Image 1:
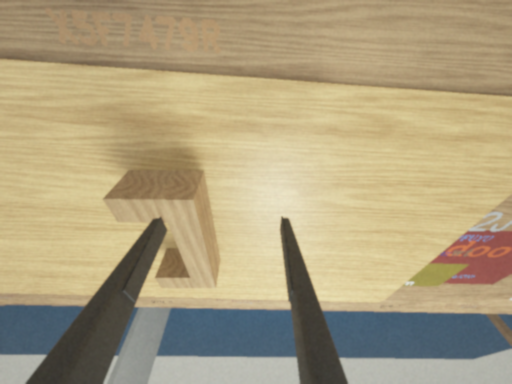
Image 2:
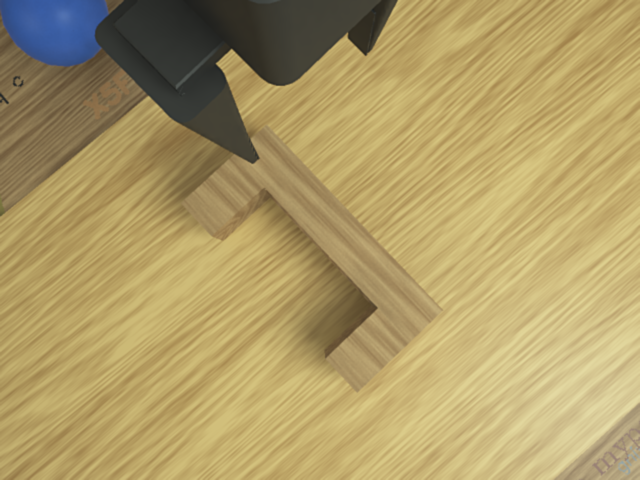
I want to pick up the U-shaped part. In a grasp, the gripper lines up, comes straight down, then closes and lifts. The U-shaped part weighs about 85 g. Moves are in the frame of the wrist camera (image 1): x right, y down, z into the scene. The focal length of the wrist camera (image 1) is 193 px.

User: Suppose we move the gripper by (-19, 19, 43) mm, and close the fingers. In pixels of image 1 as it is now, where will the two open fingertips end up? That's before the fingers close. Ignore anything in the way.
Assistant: (166, 238) and (250, 238)

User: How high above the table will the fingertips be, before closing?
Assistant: 26 mm

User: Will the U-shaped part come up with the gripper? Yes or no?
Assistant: Yes

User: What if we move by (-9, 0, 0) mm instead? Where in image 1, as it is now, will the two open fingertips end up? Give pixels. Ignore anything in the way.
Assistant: (149, 223) and (264, 222)

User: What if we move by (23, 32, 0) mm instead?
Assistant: (203, 277) and (318, 276)

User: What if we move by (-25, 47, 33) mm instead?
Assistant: (152, 277) and (241, 277)

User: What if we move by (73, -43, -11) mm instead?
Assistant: (290, 147) and (417, 147)

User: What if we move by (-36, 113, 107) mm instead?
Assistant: (177, 306) and (237, 306)

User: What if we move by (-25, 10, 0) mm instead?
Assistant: (122, 240) and (237, 239)
